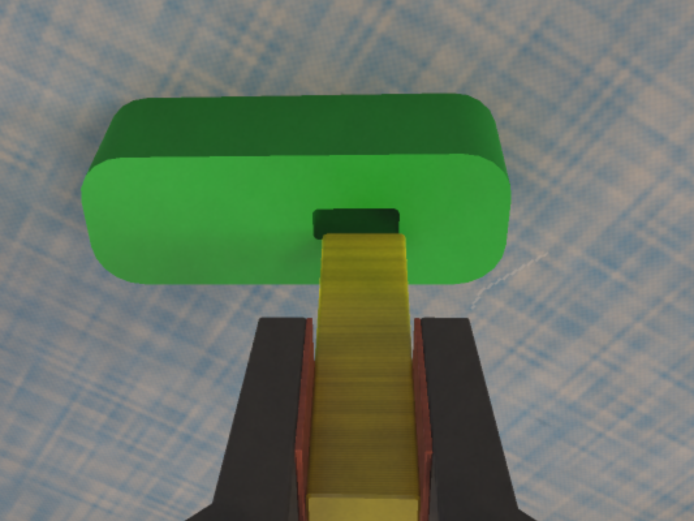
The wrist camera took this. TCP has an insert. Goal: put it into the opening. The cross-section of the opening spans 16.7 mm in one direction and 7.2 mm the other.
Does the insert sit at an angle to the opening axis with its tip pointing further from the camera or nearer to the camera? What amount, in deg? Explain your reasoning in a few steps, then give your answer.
Tip at (363, 246)
50 mm back along its center line: (363, 432)
If it were straight, that would be at (362, 432)
The difference has a component of 0.1 px further from the camera
At about 4.62 px/mm, that's 0.1 / 4.62 = 0.0 mm
Its tail end leans asin(0.0 / 50) = 0° that way
=> 0 degrees

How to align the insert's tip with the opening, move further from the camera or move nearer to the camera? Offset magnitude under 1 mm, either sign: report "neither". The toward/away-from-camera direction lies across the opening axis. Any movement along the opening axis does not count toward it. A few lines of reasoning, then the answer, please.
Tip at (363, 246), opening at (355, 224)
Gap along the axis ≈ 1.3 mm
Pushed straight in, it lands at (363, 242)
Its miss has a component of 18.4 px further from the camera
Scale that way ≈ 4.28 px/mm
Offset = 18.4 / 4.28 = 4.3 mm
=> Nearer

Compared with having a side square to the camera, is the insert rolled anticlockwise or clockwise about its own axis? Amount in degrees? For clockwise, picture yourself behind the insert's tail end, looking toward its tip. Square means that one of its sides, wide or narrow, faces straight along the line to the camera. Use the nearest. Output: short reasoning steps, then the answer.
Across its tip, its midline runs from (323, 246) to (404, 246)
Square to the camera, that would run from (323, 246) to (404, 246)
So it's rolled about 0°
=> 0 degrees
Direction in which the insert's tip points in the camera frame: [0.07, -0.61, 0.79]
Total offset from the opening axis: 4.6 mm
